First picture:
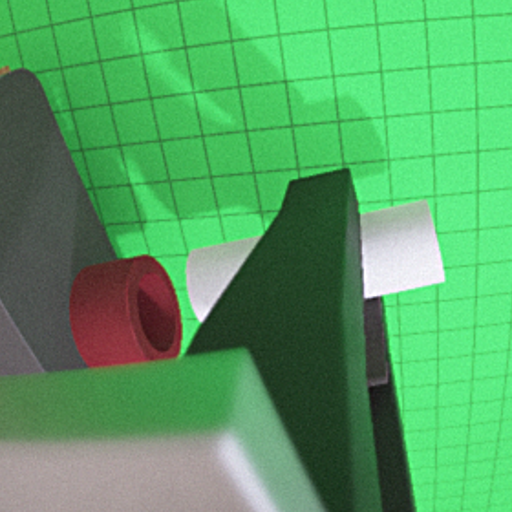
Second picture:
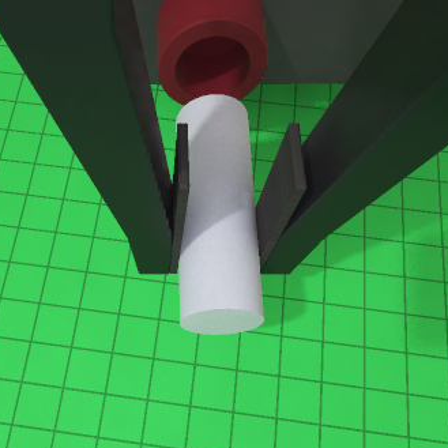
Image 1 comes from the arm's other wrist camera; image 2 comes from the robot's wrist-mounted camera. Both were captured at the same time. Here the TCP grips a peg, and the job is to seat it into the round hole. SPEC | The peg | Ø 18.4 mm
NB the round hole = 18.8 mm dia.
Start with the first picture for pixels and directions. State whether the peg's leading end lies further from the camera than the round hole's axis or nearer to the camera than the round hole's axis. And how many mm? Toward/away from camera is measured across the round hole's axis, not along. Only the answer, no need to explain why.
6 mm further

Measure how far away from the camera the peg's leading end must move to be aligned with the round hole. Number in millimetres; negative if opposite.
-6
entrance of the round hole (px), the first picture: (157, 312)
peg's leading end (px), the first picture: (202, 287)
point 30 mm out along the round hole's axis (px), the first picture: (281, 289)
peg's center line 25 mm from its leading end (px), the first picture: (306, 267)
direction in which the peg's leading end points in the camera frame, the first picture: [-0.97, 0.22, 0.13]
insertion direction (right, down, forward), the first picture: [-0.96, 0.23, 0.14]
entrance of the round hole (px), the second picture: (212, 69)
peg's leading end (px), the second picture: (211, 122)
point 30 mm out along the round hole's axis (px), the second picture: (218, 172)
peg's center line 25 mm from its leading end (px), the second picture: (215, 207)
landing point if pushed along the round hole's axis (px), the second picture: (209, 90)
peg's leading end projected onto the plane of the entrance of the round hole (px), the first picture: (164, 294)
